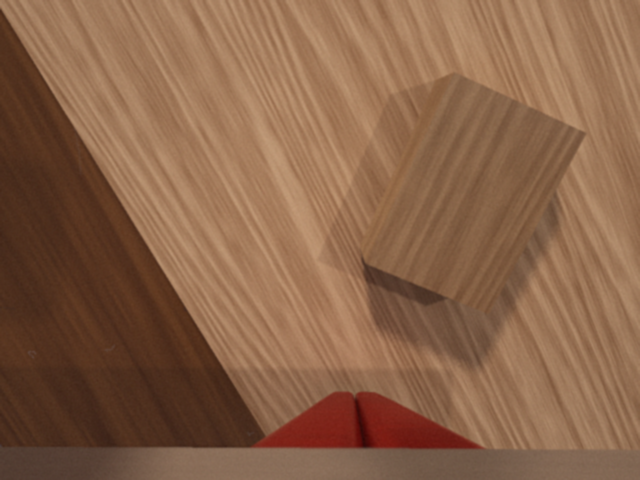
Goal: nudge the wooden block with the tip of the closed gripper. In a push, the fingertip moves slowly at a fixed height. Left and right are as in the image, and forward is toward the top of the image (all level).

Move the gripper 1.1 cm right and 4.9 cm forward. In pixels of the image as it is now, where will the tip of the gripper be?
(397, 241)

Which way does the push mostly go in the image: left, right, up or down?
up

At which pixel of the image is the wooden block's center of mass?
(462, 195)

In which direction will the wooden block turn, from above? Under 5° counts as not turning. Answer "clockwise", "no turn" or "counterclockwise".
clockwise

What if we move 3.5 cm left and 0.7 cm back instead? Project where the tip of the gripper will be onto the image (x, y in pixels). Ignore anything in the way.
(233, 430)
